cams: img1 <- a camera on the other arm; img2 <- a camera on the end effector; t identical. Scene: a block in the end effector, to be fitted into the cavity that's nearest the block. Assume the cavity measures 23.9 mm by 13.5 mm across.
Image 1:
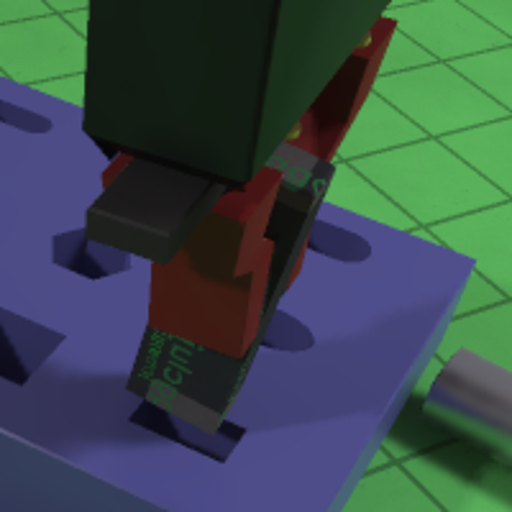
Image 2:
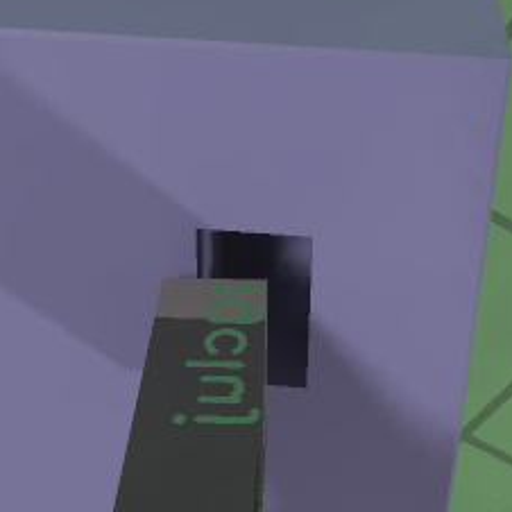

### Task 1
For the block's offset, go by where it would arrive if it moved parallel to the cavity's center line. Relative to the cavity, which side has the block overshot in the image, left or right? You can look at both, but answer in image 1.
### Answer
Left
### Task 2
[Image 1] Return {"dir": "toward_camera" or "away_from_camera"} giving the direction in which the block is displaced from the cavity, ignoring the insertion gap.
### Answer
{"dir": "away_from_camera"}
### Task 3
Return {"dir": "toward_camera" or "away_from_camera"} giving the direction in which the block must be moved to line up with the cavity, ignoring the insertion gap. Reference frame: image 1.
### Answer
{"dir": "toward_camera"}
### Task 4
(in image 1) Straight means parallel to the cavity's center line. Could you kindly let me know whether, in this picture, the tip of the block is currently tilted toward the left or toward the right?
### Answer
The tip is tilted toward the left.
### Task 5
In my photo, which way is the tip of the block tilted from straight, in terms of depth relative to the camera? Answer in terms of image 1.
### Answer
Away from the camera
